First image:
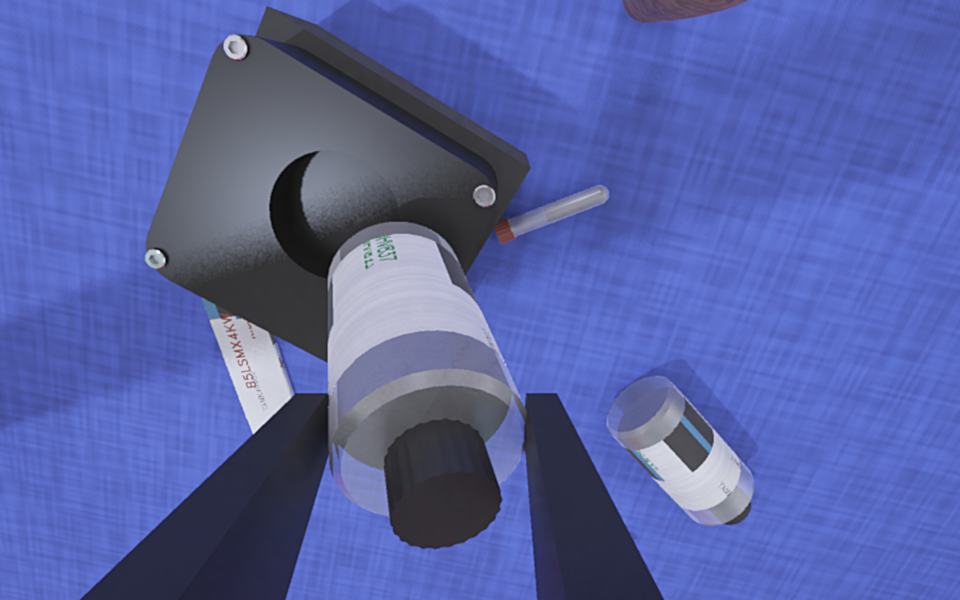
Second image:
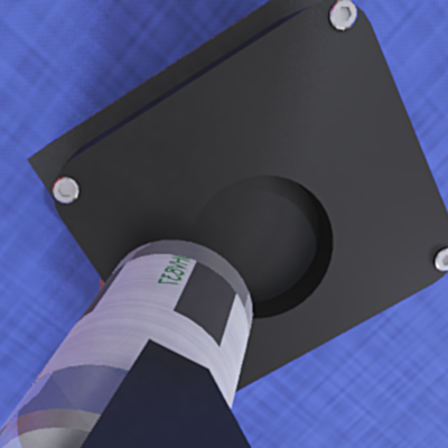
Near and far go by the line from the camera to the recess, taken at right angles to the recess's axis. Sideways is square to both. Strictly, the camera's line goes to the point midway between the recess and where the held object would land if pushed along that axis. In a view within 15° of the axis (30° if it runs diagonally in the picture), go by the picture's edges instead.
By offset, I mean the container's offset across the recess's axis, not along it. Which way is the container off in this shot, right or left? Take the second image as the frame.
It's off to the left.

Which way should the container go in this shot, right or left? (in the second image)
It should go right.

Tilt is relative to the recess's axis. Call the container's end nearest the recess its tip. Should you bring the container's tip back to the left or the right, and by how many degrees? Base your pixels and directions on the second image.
The left, 19°
